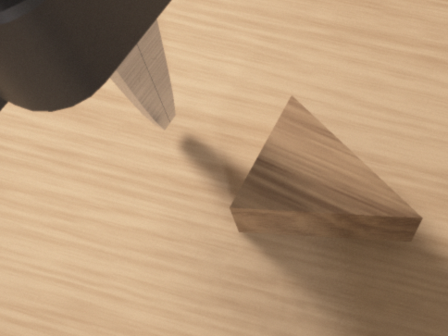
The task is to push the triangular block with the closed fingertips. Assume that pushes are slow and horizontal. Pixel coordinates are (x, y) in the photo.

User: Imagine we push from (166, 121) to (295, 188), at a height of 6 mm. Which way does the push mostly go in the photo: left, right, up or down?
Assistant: right

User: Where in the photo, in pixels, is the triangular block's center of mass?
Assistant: (313, 186)

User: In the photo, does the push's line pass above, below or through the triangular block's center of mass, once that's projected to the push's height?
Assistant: Through it

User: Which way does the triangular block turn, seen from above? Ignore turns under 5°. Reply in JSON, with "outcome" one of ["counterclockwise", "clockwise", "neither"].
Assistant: {"outcome": "neither"}
